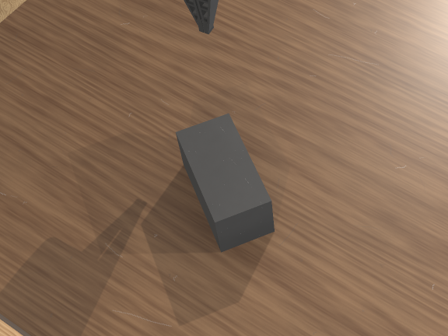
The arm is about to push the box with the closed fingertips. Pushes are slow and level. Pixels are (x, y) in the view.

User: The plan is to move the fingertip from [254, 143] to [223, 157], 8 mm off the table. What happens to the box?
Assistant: It slides, and turns counterclockwise by about 20° (seen from above).
